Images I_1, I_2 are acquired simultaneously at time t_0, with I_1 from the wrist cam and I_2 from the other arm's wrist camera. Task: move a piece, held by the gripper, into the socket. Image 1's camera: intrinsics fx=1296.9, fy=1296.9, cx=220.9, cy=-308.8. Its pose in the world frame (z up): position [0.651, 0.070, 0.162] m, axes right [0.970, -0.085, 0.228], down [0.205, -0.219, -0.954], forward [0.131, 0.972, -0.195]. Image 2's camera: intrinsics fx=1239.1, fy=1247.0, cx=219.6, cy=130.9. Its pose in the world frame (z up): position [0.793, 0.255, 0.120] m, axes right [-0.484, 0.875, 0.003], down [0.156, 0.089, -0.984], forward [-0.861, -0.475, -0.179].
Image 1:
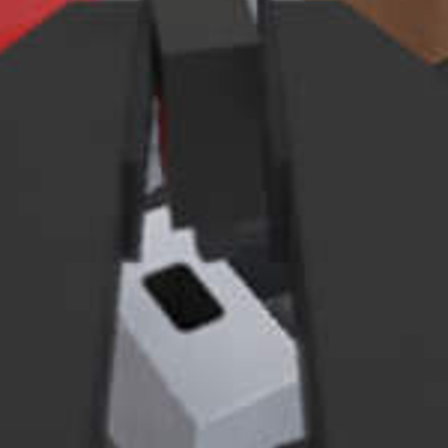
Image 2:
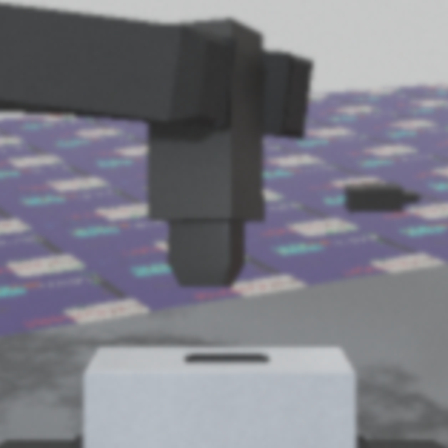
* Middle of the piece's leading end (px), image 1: x=212, y=243
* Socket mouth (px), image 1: x=182, y=296
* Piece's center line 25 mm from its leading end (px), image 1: x=205, y=47
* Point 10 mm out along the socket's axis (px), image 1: x=189, y=219
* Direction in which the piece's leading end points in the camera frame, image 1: [0.03, 0.93, 0.36]
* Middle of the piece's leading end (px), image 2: x=206, y=287
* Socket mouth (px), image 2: x=226, y=358
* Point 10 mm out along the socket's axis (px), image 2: x=226, y=267
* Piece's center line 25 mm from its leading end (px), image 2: x=206, y=60
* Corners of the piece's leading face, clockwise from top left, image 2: x=179, y=287, x=222, y=287, x=233, y=287, x=190, y=287
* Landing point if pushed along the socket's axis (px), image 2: x=206, y=361
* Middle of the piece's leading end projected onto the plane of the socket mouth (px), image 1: x=207, y=304
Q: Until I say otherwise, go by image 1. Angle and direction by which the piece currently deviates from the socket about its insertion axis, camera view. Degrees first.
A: 23.5° clockwise
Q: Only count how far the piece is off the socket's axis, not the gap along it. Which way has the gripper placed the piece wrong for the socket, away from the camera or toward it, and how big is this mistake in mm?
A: Toward the camera, 0.8 mm.
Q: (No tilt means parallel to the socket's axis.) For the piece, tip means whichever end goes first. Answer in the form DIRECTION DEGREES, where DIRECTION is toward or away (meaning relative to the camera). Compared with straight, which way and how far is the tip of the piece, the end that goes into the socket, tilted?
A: away 4.1
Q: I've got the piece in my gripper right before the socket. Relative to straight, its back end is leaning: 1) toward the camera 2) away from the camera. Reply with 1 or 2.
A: 1
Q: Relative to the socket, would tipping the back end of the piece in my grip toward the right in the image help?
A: Yes
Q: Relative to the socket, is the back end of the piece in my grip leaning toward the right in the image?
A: No
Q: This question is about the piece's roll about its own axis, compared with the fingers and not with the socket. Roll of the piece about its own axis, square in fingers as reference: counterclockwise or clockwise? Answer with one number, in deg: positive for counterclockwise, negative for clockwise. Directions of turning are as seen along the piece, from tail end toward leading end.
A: 8.9
